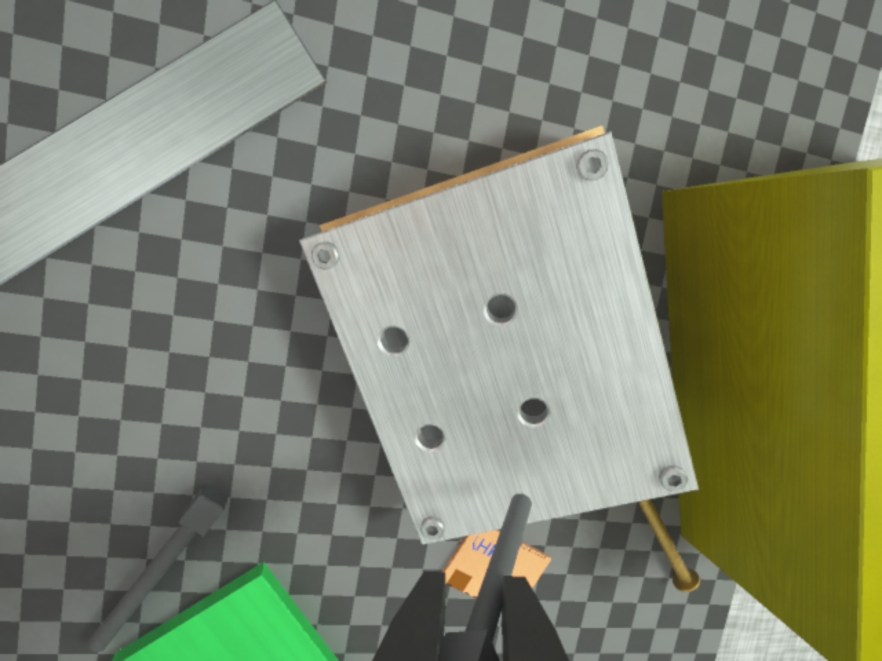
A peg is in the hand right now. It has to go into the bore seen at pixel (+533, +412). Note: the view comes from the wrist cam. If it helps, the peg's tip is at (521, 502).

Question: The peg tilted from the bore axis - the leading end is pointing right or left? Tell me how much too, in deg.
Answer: Right, 11 deg

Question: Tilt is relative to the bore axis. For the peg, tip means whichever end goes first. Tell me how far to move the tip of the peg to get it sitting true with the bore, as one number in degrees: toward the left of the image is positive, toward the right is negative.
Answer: 11°

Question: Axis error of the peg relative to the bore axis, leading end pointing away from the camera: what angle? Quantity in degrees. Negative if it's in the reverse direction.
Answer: 1

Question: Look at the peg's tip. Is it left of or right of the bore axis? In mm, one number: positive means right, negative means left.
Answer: -3.8

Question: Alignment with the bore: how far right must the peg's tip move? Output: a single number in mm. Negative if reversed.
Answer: 3.8

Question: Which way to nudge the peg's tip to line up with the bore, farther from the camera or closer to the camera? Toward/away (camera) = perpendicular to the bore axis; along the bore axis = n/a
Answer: Closer

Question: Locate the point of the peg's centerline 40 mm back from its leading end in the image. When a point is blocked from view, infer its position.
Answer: (482, 624)

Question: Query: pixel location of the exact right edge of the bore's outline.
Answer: (547, 412)

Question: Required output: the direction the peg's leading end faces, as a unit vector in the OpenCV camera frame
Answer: [0.31, -0.27, 0.91]

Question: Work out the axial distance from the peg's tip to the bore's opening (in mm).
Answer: 9.3 mm

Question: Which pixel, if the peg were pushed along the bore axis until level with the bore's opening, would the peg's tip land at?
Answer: (521, 481)

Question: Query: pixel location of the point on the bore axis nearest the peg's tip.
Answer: (534, 429)
